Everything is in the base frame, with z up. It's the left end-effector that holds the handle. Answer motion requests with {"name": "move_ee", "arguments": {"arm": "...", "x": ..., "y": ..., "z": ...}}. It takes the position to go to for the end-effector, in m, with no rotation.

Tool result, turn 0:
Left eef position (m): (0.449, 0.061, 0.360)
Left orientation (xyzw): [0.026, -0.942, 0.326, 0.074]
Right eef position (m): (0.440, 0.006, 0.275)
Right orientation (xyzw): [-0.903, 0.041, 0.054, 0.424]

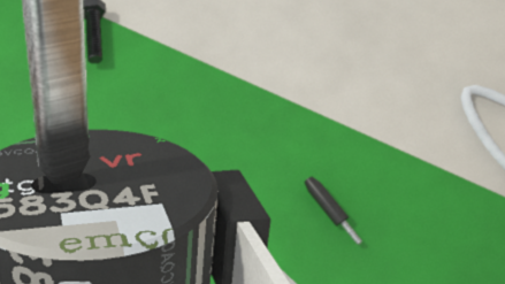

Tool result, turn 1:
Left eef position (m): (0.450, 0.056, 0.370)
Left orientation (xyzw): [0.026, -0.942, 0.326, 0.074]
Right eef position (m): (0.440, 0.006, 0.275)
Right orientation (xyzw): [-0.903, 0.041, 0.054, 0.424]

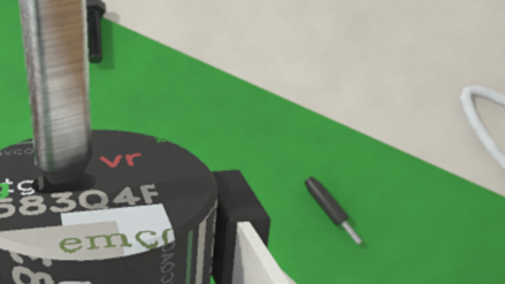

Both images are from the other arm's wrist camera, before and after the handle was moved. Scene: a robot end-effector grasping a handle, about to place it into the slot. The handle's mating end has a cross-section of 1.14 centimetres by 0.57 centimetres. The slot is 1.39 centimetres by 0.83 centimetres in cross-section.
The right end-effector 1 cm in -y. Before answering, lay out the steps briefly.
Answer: Now at (0.440, 0.006, 0.275)
Move by (0.000, -0.010, 0.000)
x: 0.440 + 0.000 = 0.440
y: 0.006 - 0.010 = -0.004
z: 0.275 + 0.000 = 0.275
Final answer: {"name": "move_ee", "arguments": {"arm": "right", "x": 0.440, "y": -0.004, "z": 0.275}}

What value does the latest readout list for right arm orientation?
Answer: [-0.903, 0.041, 0.054, 0.424]
